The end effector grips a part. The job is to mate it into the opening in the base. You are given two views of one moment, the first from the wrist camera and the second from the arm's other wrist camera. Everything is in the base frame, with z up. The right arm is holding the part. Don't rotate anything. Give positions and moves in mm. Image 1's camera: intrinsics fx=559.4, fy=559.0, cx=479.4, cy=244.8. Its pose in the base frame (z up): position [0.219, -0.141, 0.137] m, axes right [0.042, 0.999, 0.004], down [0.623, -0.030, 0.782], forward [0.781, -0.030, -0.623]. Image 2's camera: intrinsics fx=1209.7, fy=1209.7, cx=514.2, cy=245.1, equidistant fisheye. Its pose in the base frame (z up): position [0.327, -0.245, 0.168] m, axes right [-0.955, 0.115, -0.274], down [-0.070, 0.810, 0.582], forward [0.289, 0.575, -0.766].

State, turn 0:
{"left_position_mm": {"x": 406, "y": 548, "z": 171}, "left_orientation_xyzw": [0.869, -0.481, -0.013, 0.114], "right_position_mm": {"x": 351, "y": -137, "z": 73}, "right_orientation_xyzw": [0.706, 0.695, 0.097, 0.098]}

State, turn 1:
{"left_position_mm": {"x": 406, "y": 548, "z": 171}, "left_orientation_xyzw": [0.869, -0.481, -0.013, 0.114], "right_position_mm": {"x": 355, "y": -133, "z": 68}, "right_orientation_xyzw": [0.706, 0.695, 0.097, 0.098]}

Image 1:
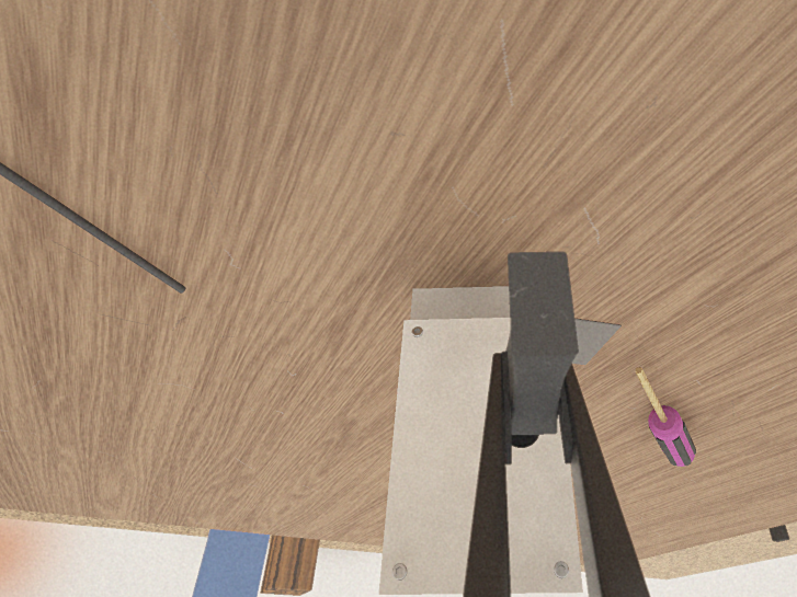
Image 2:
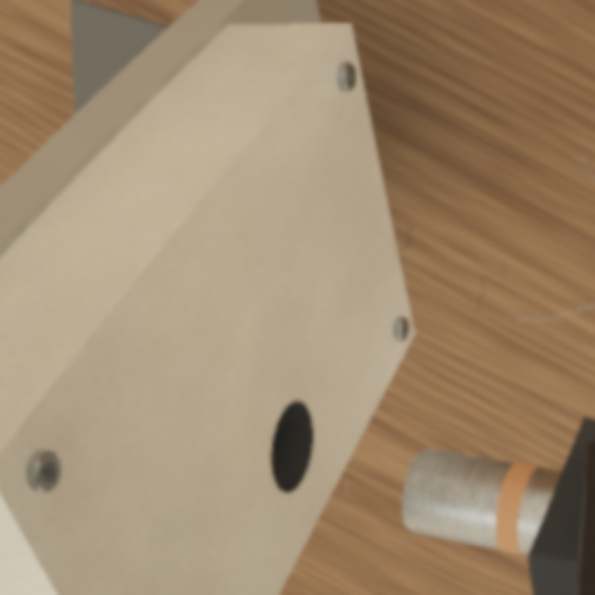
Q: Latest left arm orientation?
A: [0.869, -0.481, -0.013, 0.114]

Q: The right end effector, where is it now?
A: {"x": 355, "y": -133, "z": 68}

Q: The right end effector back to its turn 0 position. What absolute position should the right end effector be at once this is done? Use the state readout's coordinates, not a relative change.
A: {"x": 351, "y": -137, "z": 73}

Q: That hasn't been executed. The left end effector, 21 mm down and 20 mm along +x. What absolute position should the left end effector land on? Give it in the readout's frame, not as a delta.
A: {"x": 426, "y": 548, "z": 150}
